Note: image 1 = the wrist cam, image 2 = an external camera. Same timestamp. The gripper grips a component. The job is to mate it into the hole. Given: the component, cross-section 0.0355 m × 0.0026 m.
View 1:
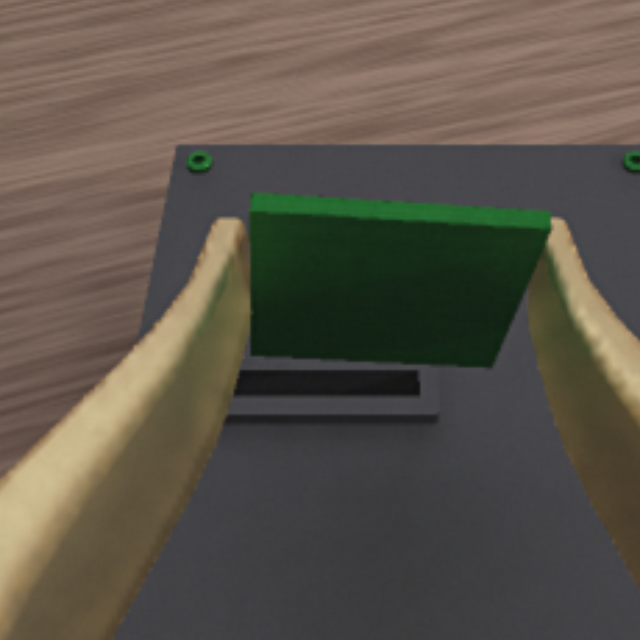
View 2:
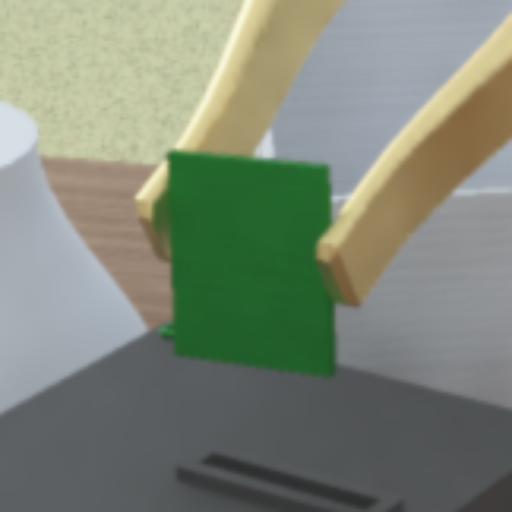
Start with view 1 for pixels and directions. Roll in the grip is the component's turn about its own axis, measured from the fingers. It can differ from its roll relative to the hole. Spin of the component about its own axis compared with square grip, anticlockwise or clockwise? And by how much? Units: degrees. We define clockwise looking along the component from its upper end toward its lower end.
0°
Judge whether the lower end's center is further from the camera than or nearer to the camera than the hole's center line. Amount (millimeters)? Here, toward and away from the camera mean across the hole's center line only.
7.1 mm nearer
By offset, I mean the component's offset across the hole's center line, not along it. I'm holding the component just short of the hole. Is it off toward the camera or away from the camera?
It's off toward the camera.
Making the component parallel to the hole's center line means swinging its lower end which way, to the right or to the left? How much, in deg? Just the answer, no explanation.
5° right
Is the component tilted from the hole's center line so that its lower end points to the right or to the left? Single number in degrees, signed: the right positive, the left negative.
-5
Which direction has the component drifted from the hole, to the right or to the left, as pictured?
It has drifted to the right.
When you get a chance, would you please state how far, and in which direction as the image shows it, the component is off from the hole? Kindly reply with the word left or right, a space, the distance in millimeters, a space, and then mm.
right 10.9 mm
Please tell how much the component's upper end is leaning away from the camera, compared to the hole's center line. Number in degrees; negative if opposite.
-8
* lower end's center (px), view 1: [372, 354]
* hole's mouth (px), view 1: [304, 383]
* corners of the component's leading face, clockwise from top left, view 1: [252, 340], [491, 352], [492, 368], [250, 356]
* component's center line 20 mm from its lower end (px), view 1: [386, 289]
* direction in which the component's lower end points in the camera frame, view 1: [-0.10, 0.60, 0.80]
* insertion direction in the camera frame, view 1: [0.00, 0.70, 0.72]
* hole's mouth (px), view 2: [288, 480]
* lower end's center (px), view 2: [254, 365]
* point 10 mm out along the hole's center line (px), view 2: [287, 431]
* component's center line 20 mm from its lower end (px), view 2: [250, 259]
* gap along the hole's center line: 18.1 mm
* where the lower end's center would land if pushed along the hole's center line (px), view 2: [257, 454]
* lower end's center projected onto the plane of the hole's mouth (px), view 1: [374, 416]
